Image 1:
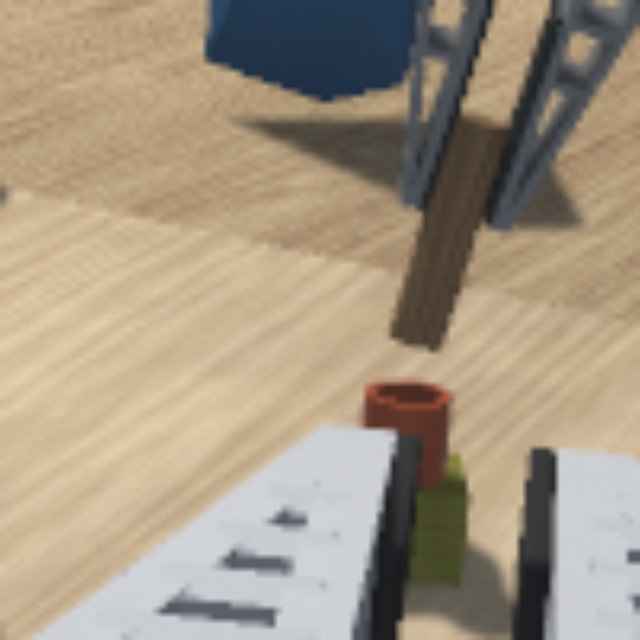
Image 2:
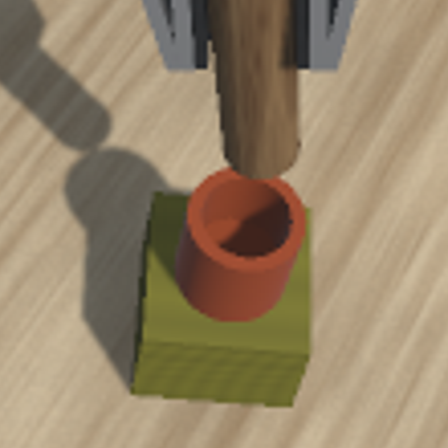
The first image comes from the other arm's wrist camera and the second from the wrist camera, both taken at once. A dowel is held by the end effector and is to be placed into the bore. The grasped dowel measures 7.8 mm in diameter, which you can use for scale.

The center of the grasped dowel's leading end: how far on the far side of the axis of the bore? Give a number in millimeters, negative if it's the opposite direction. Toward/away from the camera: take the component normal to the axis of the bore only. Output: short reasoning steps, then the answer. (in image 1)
Image 1: leading end at [415, 340], bore at [408, 393]
Image 2: leading end at [261, 146], bore at [247, 217]
Let g be the gap along the axis, d the offset away from image 1's camera, and s the offset to the right in image 1
s ≈ 0.3 mm
In image 1 it looks 7.3 mm out along the axis: 0.96 g + 0.3 d = 7.3
In image 2 it looks 7.1 mm out along the axis: 0.52 g - 0.85 d - 0.13 s = 7.1
Solving: g = 8.6 mm, d = -3.1 mm
=> -3.1
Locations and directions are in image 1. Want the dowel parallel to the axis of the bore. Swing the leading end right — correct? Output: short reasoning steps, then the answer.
Leading end at [415, 340]
30 mm back along its center line: [478, 130]
If it were straight, that would be at [435, 123]
The difference has a component of 44.0 px right
At about 7.52 px/mm, that's 44.0 / 7.52 = 5.9 mm
Its tail end leans asin(5.9 / 30) = 11° that way, so its leading end points left
=> Yes
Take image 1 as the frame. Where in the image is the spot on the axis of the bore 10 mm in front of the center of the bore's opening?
[414, 324]
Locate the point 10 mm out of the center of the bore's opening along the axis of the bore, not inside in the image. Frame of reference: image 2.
[263, 166]
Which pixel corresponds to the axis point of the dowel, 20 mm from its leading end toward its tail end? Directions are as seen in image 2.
[253, 26]
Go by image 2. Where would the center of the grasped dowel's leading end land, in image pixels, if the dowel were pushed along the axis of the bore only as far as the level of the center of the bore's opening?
[248, 190]
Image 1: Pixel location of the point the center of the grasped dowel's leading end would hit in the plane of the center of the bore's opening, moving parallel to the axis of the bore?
[409, 399]
